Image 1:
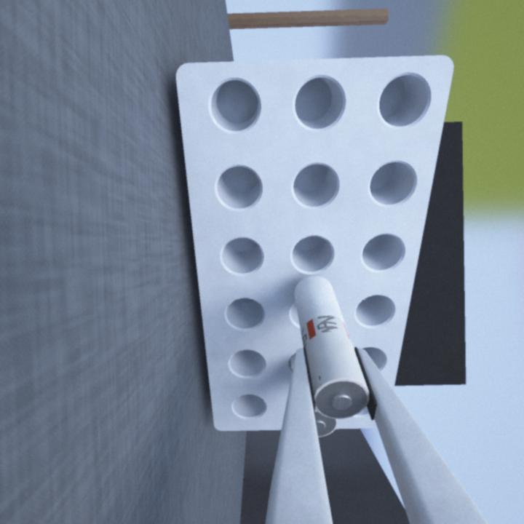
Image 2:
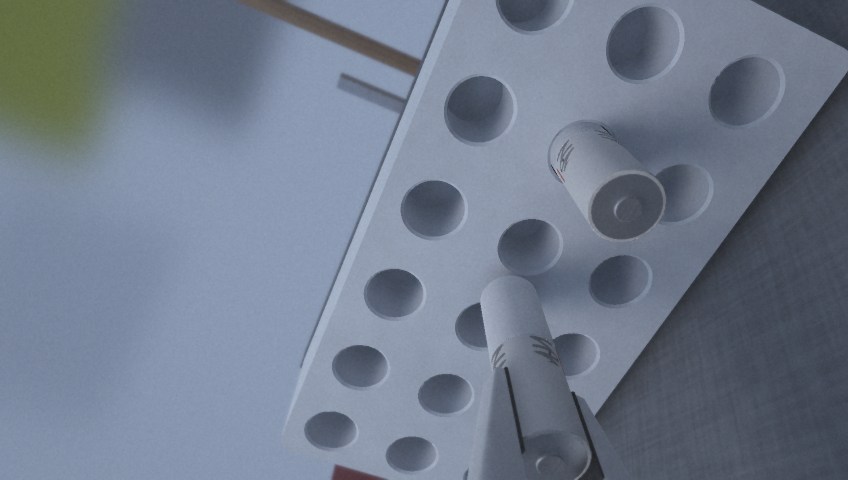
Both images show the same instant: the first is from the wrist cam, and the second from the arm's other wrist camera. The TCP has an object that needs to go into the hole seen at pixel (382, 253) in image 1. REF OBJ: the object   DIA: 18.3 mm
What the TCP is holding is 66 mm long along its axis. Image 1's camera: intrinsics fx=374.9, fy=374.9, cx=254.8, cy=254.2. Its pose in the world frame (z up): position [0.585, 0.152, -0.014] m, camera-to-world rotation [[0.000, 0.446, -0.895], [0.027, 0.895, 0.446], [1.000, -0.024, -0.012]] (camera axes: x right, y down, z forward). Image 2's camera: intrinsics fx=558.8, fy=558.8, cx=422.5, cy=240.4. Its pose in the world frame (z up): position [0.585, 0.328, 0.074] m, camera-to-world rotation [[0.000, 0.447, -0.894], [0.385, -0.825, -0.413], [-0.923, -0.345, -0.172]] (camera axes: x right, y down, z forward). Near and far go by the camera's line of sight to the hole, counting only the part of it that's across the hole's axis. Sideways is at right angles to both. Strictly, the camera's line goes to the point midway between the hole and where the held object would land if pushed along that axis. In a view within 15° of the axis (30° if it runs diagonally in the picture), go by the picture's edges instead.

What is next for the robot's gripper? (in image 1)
Move the object 36.9 mm to the right and 0.8 mm toward the viewer. Then slide it straight in.
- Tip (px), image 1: (313, 292)
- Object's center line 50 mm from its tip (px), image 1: (332, 367)
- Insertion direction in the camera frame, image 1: [0.00, -0.45, 0.90]
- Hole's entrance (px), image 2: (395, 295)
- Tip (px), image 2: (508, 299)
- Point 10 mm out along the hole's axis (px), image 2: (393, 311)
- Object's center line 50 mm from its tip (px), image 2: (537, 411)
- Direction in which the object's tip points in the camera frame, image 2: [0.00, -0.45, 0.89]
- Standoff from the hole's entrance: 6.6 mm
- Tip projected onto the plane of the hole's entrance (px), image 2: (505, 288)
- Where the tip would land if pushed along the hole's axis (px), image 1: (311, 285)

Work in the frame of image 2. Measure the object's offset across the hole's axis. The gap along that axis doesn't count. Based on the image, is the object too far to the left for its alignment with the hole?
No

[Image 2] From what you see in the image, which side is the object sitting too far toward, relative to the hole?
The right
